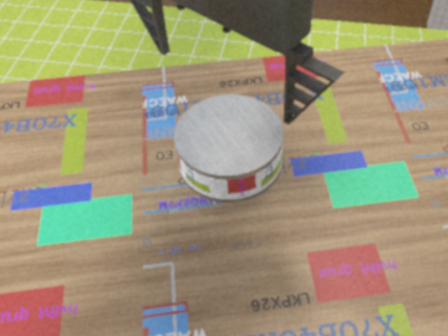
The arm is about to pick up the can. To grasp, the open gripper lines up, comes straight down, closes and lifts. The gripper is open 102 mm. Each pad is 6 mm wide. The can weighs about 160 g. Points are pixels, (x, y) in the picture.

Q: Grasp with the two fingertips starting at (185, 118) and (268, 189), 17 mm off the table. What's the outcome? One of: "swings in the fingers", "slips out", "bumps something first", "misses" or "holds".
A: holds
